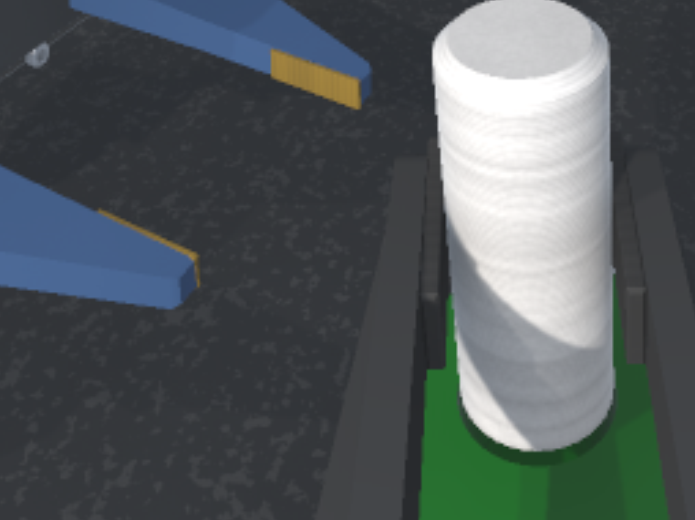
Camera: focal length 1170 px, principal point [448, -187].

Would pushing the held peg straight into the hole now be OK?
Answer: Yes. It's lined up and straight, so guide it straight in.
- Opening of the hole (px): [536, 393]
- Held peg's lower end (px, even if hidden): [537, 392]
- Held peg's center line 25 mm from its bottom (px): [530, 256]
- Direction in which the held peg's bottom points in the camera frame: [0.07, 0.92, 0.39]
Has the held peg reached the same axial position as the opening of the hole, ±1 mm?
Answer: Yes
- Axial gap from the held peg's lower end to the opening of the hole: 0.6 mm
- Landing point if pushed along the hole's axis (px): [537, 395]
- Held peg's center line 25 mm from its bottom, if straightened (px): [529, 256]
